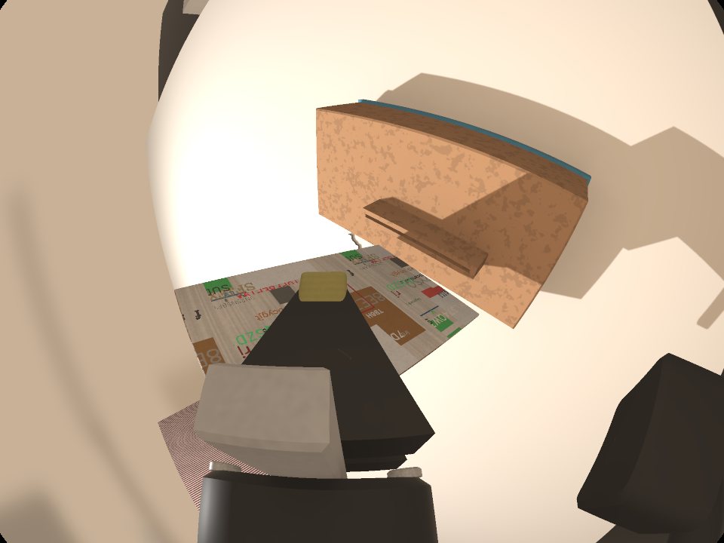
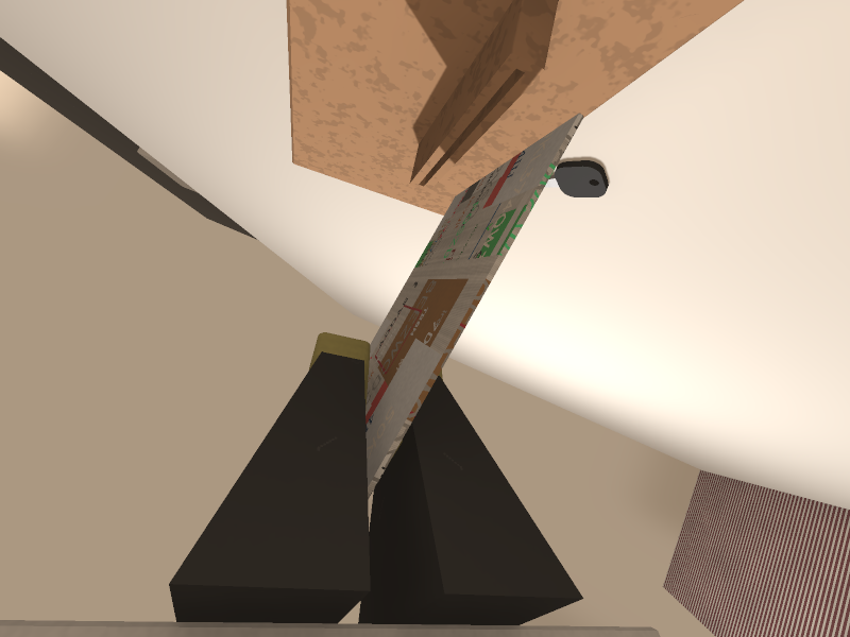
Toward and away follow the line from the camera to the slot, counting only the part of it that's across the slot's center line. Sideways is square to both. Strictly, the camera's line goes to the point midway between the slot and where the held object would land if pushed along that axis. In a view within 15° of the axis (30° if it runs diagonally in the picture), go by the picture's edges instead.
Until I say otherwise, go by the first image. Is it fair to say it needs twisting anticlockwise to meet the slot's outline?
No

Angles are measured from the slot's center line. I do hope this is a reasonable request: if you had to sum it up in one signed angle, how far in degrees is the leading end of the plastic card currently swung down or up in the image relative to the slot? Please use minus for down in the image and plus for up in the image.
-14.2°

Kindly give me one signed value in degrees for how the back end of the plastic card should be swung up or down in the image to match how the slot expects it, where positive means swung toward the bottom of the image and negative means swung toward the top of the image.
+14.2°

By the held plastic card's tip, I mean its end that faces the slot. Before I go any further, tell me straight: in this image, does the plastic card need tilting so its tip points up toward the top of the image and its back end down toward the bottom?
Yes

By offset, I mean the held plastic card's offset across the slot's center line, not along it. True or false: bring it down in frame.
False

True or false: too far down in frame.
True

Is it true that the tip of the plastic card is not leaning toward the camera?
Yes
